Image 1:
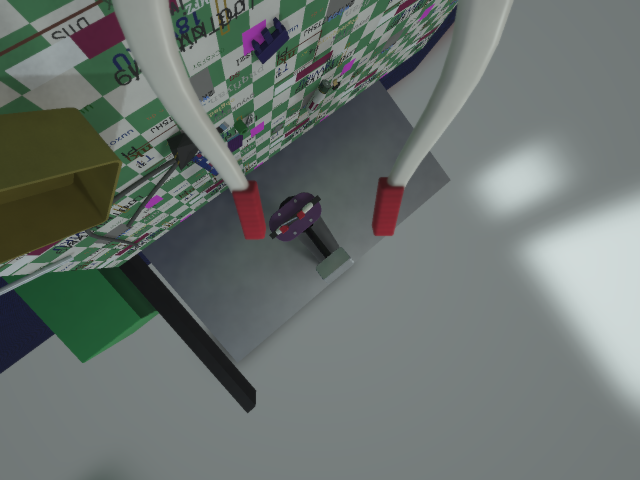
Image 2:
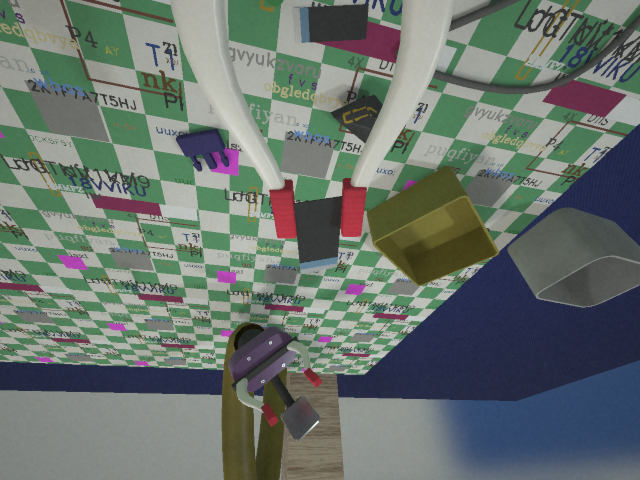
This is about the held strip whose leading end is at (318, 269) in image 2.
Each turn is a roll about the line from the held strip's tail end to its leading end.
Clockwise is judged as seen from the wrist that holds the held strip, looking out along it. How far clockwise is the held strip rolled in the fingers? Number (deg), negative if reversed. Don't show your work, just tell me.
-11

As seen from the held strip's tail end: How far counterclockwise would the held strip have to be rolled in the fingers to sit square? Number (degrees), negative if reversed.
-11

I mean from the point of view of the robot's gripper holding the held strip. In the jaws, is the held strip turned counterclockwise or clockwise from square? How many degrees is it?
Counterclockwise, 11°

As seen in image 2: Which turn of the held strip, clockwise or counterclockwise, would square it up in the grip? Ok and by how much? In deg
Clockwise, 11°
